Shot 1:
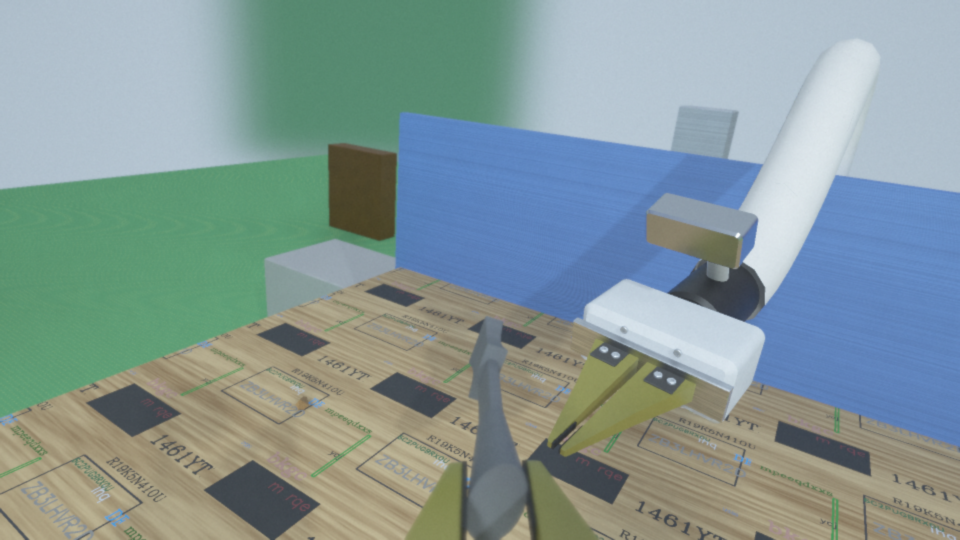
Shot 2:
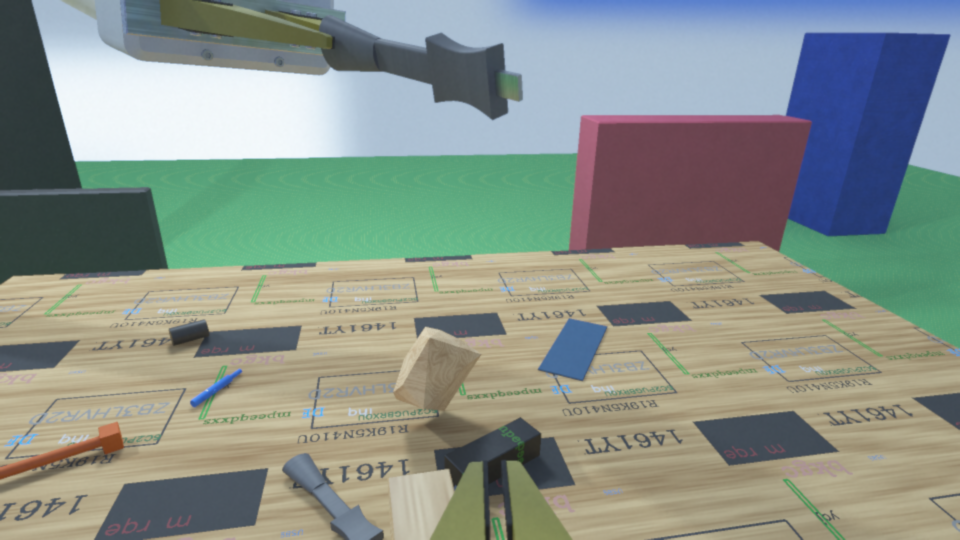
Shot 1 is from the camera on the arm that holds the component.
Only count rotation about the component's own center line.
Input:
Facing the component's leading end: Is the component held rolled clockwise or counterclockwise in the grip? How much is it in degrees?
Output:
20° counterclockwise

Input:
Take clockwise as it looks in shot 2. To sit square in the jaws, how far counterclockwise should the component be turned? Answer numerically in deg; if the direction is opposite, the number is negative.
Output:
-20
